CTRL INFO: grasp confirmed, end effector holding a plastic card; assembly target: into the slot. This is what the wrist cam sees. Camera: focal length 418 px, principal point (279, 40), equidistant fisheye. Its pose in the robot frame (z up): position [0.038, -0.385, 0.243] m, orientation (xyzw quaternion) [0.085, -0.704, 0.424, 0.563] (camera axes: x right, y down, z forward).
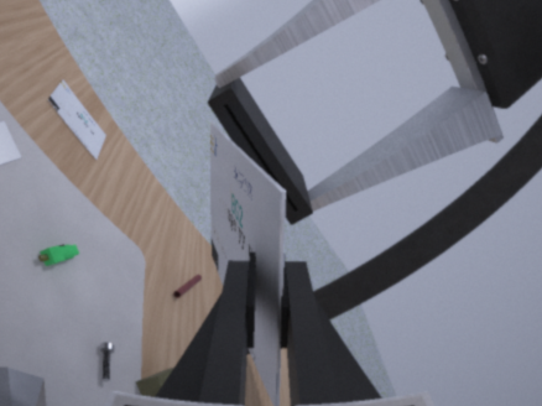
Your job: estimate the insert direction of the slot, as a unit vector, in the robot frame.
[-0.64, -0.77, 0.00]
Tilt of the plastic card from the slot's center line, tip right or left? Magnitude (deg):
left, 13°
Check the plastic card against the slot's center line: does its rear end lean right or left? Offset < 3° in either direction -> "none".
right
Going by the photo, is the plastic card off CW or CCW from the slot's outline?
It's off 34° CW.
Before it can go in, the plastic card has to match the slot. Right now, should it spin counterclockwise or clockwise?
counterclockwise
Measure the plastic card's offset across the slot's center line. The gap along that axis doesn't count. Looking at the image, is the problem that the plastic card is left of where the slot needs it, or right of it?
It's left of it.
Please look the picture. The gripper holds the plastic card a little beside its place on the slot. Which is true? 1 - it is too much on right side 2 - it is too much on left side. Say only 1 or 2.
2
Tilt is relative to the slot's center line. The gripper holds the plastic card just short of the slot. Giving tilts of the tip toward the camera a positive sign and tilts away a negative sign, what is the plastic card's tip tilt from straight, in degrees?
-10°
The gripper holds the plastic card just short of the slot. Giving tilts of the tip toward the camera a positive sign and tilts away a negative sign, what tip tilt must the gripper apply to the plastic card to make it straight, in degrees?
+10°
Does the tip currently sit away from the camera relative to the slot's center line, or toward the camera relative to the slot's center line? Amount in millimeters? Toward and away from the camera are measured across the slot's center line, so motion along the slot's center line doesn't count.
away, 10.0 mm
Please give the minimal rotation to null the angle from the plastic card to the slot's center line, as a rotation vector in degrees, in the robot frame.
[-13, 11, 0]
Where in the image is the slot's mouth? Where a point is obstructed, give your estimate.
(262, 161)
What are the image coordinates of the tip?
(211, 191)
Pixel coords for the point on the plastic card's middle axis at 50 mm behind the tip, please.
(239, 246)
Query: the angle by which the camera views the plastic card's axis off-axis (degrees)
19°
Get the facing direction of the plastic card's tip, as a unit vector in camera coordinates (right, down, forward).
[-0.30, 0.05, 0.95]
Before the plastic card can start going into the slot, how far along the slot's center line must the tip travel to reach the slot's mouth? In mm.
12.5 mm
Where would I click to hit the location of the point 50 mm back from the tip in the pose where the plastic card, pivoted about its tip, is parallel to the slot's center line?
(193, 269)
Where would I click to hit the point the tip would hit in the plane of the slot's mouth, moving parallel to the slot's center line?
(214, 178)
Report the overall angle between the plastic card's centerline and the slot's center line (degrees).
16°
